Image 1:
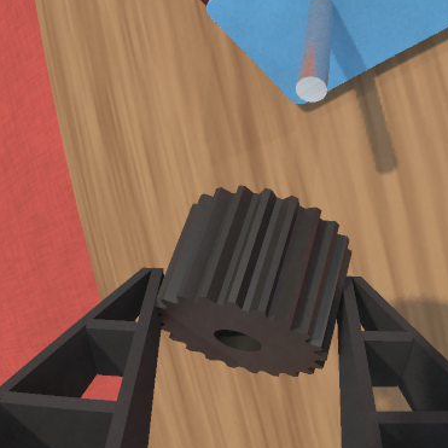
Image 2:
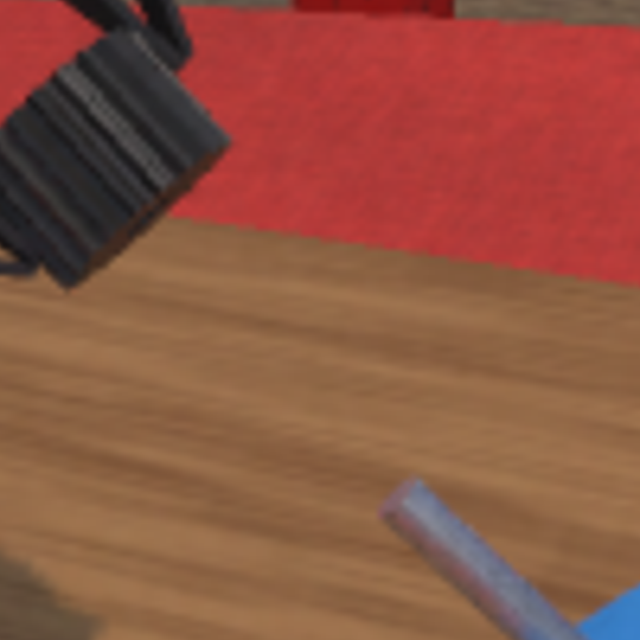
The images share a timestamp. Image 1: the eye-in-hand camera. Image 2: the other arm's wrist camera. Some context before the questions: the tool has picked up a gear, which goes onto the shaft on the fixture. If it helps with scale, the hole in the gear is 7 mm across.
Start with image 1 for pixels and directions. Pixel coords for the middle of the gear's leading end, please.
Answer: (269, 237)
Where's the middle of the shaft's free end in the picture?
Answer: (311, 89)
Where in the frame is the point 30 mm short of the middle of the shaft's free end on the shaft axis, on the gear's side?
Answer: (297, 192)
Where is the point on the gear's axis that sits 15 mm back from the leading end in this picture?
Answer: (242, 325)
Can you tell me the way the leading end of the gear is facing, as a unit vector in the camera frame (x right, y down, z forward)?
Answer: [0.26, -0.84, 0.47]
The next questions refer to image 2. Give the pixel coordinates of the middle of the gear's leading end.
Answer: (149, 216)
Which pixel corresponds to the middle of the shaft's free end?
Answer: (396, 496)
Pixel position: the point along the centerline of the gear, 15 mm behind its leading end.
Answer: (61, 118)
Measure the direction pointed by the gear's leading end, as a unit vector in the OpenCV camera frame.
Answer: [0.66, 0.75, -0.07]
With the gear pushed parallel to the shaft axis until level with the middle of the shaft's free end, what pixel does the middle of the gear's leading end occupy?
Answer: (425, 475)
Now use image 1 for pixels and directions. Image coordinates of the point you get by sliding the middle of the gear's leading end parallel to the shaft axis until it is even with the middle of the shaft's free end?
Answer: (296, 73)
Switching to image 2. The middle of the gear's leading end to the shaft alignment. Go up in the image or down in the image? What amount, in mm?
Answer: Down, 4 mm
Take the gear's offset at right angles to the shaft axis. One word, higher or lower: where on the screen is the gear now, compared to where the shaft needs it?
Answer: higher
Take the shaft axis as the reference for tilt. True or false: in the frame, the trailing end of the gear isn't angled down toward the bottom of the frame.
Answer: True
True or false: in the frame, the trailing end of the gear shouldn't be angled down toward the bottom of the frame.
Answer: False
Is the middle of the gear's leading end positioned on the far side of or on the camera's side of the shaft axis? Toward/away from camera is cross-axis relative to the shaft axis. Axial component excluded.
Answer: Camera's side
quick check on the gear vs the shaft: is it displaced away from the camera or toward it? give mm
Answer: toward the camera, 3 mm
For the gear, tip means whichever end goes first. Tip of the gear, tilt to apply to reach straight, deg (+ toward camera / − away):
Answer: -11°
